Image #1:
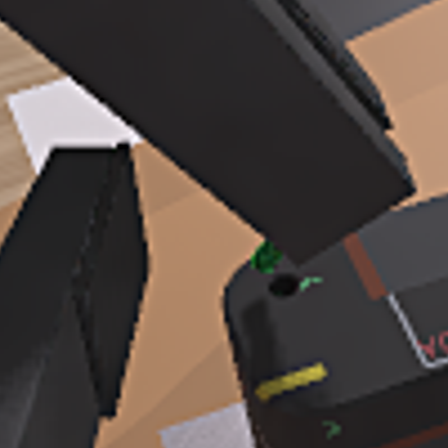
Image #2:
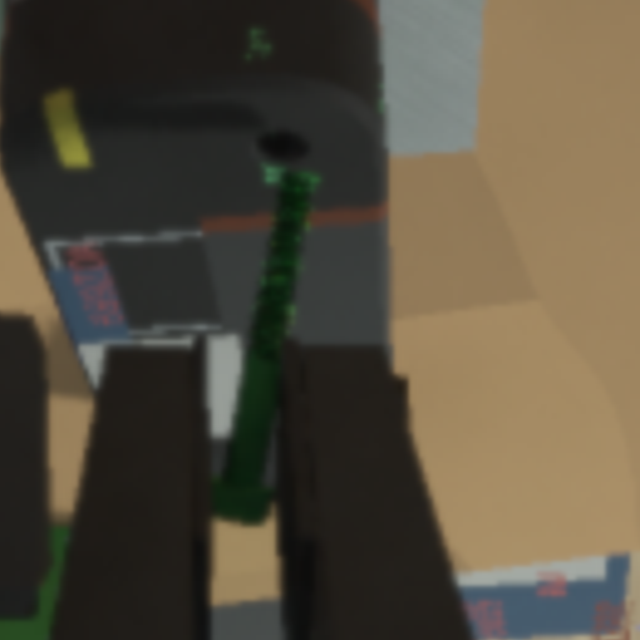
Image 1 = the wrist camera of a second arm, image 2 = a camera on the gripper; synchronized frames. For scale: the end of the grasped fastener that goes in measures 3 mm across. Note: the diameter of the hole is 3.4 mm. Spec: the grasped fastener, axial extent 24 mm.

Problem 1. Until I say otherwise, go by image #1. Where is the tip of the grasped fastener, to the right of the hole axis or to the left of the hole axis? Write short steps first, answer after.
Tip at [261, 263], hole at [283, 285]
Gap along the axis ≈ 3.2 mm
Pushed straight in, it lands at [265, 282]
Its miss has a component of 16.7 px to the left
Scale that way ≈ 8.5 px/mm
Offset = 16.7 / 8.5 = 2.0 mm
So: Left
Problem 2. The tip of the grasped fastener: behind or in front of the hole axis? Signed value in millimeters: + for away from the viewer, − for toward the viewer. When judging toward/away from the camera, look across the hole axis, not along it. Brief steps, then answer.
Image #1: tip at [261, 263], hole at [283, 285]
Image #2: tip at [298, 172], hole at [280, 147]
Let g be the gap along the axis, d the offset away from image #1's camera, and s the offset to the right in image #1
s ≈ -2.0 mm
In image #1 it looks 2.9 mm out along the axis: 0.7 g + 0.72 d + 0.01 s = 2.9
In image #2 it looks 1.2 mm across the axis (right is positive): 0.99 d - 0.1 s = 1.2
Solving: g = 3.1 mm, d = 1.0 mm
So: 1.0
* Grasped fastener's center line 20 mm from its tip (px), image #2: [245, 462]
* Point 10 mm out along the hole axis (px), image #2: [283, 275]
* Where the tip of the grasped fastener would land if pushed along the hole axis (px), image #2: [296, 132]
